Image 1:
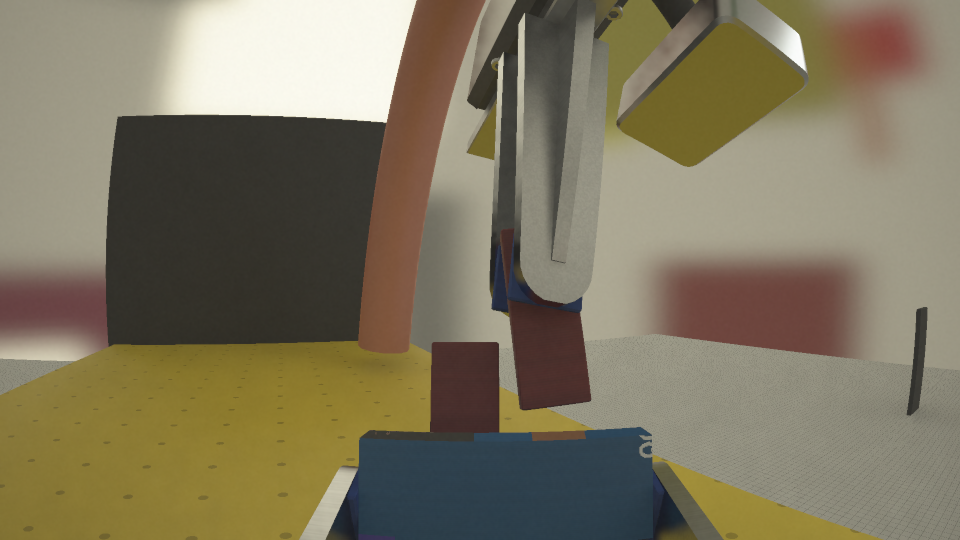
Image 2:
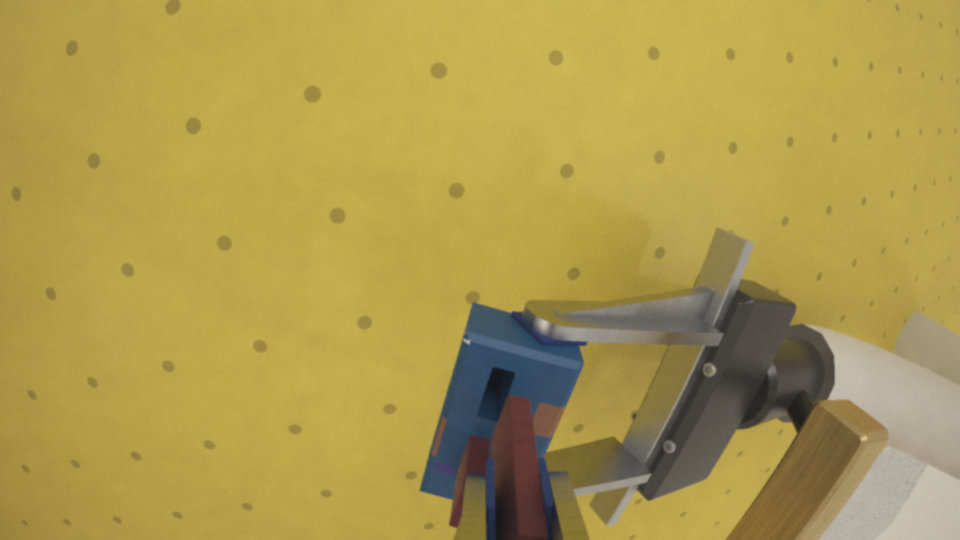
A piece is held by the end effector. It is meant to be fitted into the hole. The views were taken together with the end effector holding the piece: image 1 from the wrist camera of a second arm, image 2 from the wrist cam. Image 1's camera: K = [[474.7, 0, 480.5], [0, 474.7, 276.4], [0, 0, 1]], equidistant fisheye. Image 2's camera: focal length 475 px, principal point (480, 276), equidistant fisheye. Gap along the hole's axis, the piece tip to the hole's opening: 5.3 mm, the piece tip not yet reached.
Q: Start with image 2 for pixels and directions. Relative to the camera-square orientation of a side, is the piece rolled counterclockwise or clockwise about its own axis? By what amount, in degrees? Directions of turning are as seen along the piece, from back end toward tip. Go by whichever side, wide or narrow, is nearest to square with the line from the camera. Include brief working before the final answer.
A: Across its tip, its midline runs from (499, 417) to (521, 420)
Square to the camera, that would run from (498, 419) to (521, 418)
So it's rolled about 20° clockwise
=> Clockwise, 20°

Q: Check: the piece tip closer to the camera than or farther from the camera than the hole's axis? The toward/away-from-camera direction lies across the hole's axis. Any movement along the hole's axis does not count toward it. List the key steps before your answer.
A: Image 2: tip at (510, 419), hole at (495, 395)
Image 1: tip at (555, 405), hole at (562, 431)
Let g be the gap along the axis, d the offset away from image 2's camera, and s the offset to the right in image 2
s ≈ 3.7 mm
In image 2 it looks 5.4 mm out along the axis: 0.52 g + 0.85 d - 0.03 s = 5.4
In image 1 it looks 5.3 mm out along the axis: 1.0 g = 5.3
Solving: g = 5.3 mm, d = 3.2 mm
=> Farther

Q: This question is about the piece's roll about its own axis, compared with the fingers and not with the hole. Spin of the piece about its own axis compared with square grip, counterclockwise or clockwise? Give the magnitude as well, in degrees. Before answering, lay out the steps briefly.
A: Across its tip, its midline runs from (499, 417) to (521, 420)
Square in the fingers, that would run from (498, 419) to (521, 418)
So it's rolled about 16° clockwise
=> Clockwise, 16°

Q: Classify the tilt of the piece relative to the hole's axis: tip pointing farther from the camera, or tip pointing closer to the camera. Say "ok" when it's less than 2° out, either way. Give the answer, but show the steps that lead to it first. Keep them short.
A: If it were straight, the piece would be seen about 34° from end-on
It's seen about 42° from end-on
Its back end leans 42 - 34 = 8° farther from the camera, so its tip points closer to the camera
=> Closer

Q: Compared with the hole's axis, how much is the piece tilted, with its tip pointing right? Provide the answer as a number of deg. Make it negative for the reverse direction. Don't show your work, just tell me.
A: -4

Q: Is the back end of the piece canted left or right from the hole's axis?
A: Right

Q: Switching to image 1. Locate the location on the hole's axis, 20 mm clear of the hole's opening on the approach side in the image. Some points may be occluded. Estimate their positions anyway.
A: (559, 339)

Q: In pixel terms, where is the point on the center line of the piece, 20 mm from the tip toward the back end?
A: (543, 310)

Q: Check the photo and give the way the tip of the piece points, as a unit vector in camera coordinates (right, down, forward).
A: [0.10, 0.97, -0.23]

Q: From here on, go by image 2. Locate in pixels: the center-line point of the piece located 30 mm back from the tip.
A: (518, 523)

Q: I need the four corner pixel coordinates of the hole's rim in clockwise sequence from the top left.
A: (492, 366), (516, 372), (498, 422), (476, 416)

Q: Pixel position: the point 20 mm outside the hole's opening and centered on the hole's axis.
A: (491, 445)

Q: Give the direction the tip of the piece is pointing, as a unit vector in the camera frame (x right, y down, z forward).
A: [0.00, -0.41, 0.91]

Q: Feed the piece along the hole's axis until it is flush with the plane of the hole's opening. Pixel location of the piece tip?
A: (510, 406)

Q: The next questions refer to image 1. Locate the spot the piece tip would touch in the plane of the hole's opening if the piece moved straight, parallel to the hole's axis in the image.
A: (555, 431)

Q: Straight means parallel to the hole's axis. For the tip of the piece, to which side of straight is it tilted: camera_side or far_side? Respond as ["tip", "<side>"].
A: ["tip", "far_side"]

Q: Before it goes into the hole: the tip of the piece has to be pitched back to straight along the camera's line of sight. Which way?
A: Toward the lens
